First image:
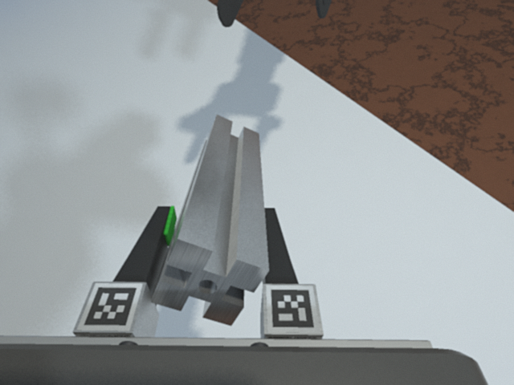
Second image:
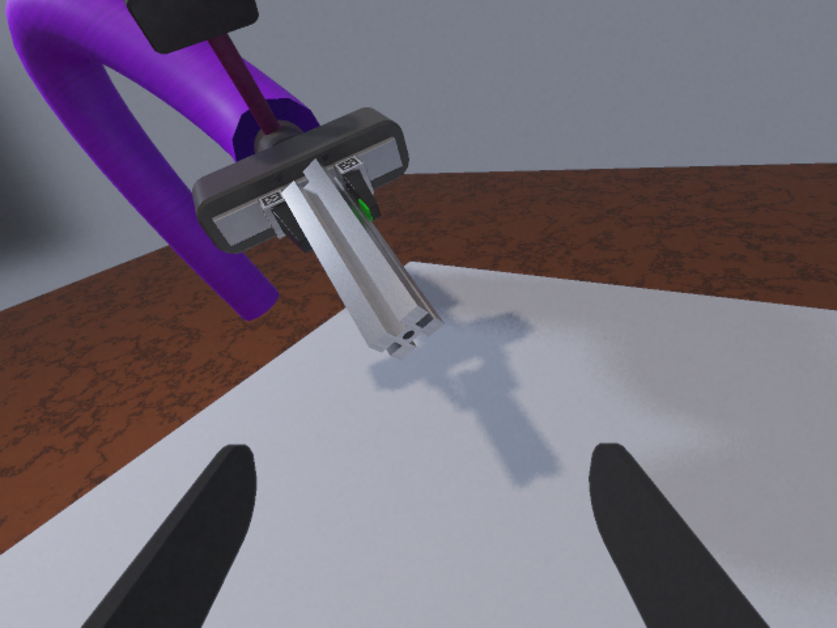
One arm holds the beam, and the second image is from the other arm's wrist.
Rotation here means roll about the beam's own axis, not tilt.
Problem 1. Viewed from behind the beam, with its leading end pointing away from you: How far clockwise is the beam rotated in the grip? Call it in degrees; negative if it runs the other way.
24

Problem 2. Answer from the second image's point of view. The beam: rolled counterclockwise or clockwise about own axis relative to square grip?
Counterclockwise

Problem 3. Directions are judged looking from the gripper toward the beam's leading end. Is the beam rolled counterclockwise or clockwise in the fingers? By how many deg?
Clockwise, 24°

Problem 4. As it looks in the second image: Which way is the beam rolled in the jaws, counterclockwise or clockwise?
Counterclockwise
